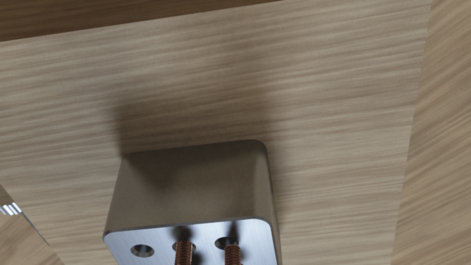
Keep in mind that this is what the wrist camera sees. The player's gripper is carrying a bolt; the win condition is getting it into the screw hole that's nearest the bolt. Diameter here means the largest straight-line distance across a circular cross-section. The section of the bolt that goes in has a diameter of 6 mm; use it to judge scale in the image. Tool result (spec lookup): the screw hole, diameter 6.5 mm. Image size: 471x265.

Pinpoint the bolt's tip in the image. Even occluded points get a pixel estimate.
(232, 248)
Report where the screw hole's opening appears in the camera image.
(226, 243)
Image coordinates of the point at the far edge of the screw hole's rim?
(226, 248)
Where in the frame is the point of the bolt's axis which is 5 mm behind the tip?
(232, 260)
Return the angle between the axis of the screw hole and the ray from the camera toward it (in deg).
57 degrees
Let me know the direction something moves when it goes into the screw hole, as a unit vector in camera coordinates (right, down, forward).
[0.00, -0.69, 0.73]
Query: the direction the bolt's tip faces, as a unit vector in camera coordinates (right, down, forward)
[-0.02, -0.71, 0.70]
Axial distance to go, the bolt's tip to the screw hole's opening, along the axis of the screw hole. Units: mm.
1.5 mm
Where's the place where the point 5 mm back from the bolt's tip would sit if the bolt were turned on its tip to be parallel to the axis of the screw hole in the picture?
(232, 260)
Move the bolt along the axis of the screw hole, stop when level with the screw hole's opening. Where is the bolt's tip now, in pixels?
(232, 244)
